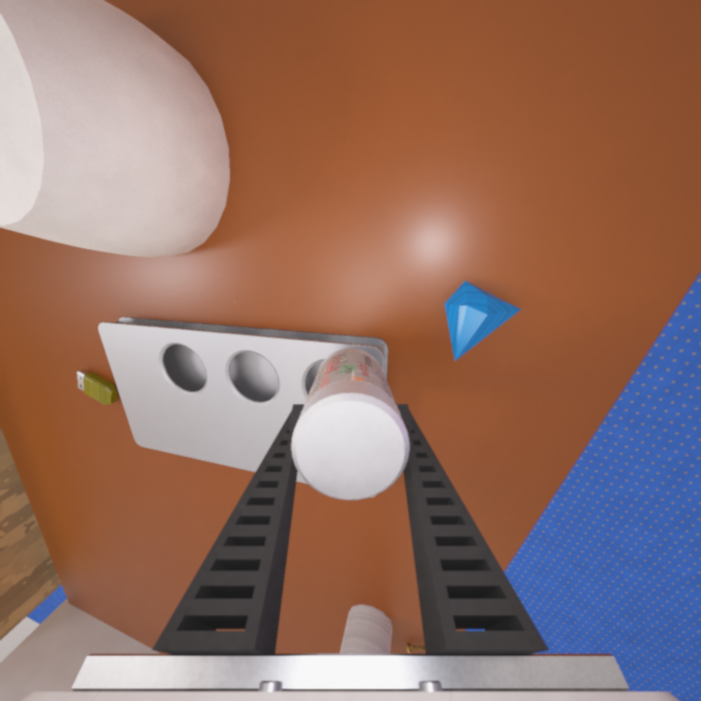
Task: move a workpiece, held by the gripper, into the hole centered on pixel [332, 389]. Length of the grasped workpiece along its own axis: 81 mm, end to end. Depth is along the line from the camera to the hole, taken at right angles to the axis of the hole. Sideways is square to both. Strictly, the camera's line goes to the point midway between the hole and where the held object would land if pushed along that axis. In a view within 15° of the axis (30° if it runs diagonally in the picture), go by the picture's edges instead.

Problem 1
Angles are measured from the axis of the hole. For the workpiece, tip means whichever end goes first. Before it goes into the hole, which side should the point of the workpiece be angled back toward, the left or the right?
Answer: It should be angled back toward the right.
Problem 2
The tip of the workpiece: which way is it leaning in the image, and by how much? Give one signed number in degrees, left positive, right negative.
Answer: 9°
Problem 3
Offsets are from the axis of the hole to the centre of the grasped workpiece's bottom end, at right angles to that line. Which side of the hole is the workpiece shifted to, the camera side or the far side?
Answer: The camera side, 22.3 mm.
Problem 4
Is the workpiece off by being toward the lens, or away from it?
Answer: Toward the lens, 22.3 mm.
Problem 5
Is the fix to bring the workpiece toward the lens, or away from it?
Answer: Away from the lens, 22.3 mm.
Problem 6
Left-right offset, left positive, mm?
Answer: -6.7 mm
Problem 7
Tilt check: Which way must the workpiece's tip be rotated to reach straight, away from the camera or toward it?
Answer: The tip must be rotated 16° toward the camera.
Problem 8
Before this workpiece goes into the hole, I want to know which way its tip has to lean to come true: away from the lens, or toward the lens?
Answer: Toward the lens
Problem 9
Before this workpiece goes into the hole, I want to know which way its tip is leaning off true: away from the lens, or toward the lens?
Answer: Away from the lens
